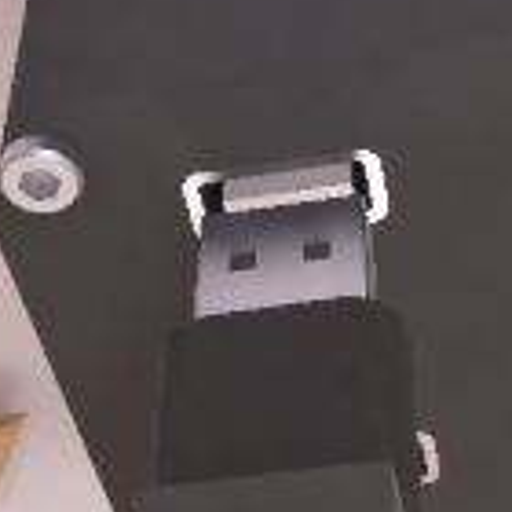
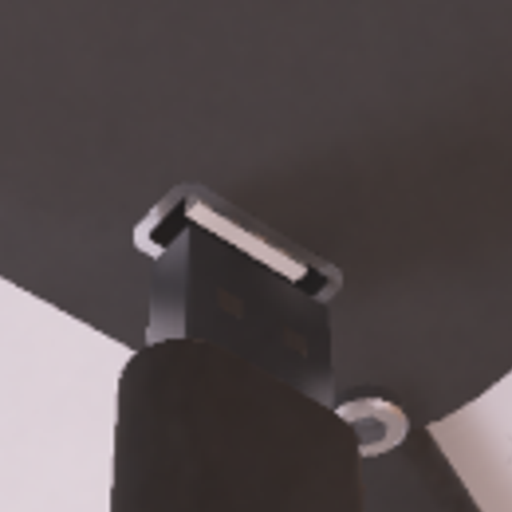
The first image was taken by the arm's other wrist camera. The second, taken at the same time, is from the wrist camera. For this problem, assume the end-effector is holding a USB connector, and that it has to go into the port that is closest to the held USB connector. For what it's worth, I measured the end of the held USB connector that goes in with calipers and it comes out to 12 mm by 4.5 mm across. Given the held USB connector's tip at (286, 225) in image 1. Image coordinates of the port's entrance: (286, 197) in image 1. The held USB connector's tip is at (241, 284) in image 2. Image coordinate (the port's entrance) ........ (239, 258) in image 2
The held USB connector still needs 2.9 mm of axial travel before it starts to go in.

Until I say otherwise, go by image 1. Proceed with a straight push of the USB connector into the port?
Yes. It's lined up and straight, so guide it straight in.
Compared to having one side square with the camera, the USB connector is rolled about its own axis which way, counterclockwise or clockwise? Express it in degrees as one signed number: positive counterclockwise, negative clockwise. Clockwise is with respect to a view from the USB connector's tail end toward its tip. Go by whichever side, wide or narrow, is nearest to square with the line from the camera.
+11
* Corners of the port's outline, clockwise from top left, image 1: (195, 184), (364, 159), (375, 210), (210, 234)
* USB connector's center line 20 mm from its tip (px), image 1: (285, 431)
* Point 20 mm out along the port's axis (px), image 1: (285, 398)
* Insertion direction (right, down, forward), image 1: [0.00, -0.74, 0.67]
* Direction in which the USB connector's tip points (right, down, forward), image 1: [0.00, -0.74, 0.68]
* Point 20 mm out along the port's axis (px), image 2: (241, 471)
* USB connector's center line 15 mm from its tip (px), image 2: (241, 446)
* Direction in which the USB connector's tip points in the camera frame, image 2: [0.00, -0.74, 0.68]
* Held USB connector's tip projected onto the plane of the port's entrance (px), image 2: (241, 256)
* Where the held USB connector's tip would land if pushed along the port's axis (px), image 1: (286, 199)
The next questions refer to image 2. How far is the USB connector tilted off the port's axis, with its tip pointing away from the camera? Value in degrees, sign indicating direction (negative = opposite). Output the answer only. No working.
0
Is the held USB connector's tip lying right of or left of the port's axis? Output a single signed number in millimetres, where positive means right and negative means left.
+0.1
